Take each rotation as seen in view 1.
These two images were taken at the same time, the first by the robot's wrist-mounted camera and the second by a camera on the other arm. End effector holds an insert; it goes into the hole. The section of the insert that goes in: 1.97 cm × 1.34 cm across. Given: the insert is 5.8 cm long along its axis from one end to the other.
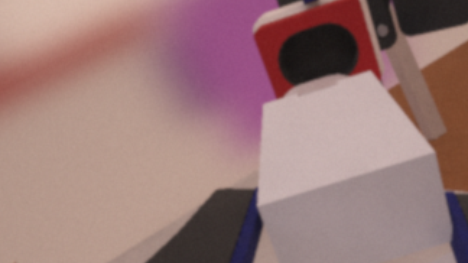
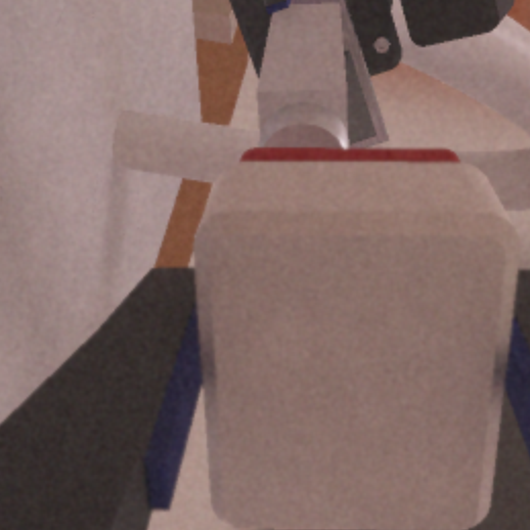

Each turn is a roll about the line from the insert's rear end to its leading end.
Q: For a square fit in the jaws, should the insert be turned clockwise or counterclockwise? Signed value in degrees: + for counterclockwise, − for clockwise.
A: -17
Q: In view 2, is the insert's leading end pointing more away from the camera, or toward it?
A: Toward
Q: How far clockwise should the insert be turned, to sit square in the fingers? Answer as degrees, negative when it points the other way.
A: 17
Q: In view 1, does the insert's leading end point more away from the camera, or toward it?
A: Away
